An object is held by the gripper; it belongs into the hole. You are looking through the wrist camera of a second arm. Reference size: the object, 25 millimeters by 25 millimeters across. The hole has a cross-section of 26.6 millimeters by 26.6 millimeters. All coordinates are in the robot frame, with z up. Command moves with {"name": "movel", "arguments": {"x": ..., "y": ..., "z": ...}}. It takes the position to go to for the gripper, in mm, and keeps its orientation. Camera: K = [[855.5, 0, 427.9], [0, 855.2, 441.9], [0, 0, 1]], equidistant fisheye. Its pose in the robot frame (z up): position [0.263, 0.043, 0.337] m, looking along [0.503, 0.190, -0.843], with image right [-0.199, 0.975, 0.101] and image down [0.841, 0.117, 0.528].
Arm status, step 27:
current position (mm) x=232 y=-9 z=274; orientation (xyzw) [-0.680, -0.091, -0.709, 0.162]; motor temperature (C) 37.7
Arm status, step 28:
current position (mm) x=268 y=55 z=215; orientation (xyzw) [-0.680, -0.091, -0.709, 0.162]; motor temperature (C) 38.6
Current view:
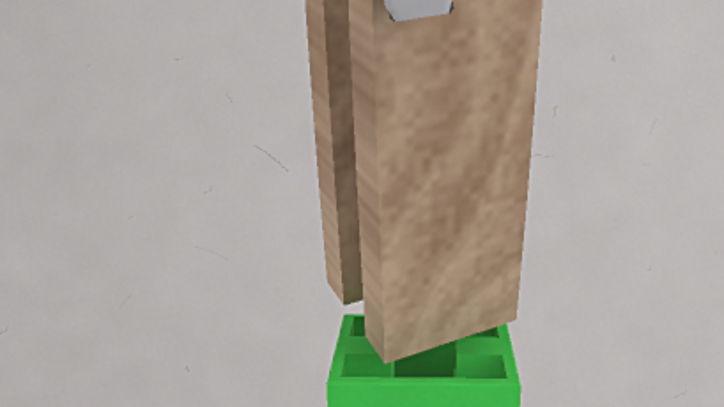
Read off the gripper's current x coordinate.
268
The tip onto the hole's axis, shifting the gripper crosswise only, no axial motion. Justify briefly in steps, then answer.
Now at x=268 y=55 z=215
Move by x=0 y=0 z=6
x: 268 + 0 = 268
y: 55 + 0 = 55
z: 215 + 6 = 221
So: {"name": "movel", "arguments": {"x": 268, "y": 55, "z": 221}}
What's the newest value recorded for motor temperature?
38.6 C
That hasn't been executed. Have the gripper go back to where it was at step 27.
{"name": "movel", "arguments": {"x": 232, "y": -9, "z": 274}}
